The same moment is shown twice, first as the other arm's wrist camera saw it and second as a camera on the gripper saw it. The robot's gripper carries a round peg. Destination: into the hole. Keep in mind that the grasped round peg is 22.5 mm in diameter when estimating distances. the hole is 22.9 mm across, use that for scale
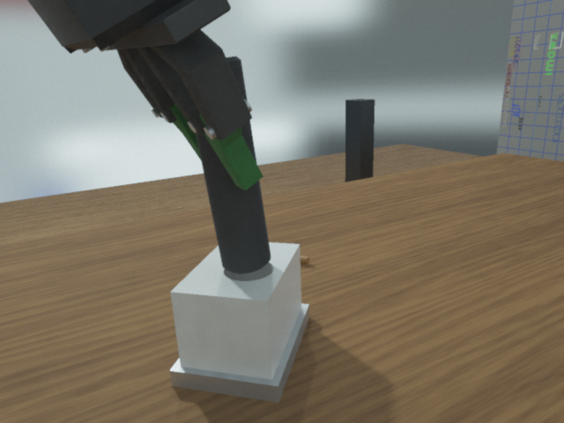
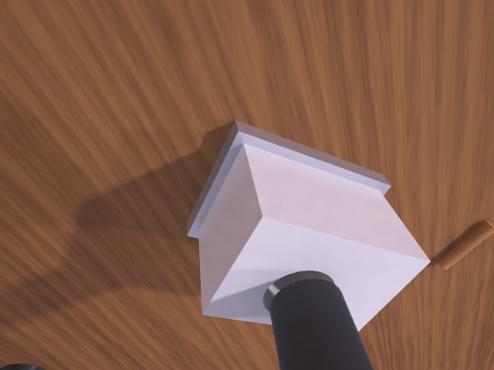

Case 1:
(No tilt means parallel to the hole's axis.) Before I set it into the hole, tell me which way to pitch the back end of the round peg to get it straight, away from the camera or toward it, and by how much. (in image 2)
Away from the camera by 5.9°
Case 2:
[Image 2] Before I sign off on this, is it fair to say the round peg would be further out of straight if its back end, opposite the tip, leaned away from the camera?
No
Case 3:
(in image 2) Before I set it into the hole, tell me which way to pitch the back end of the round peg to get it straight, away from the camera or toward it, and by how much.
Away from the camera by 5.9°
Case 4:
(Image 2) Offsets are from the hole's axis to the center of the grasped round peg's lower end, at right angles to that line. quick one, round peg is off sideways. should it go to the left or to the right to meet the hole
to the left
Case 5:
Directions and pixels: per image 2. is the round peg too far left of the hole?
no
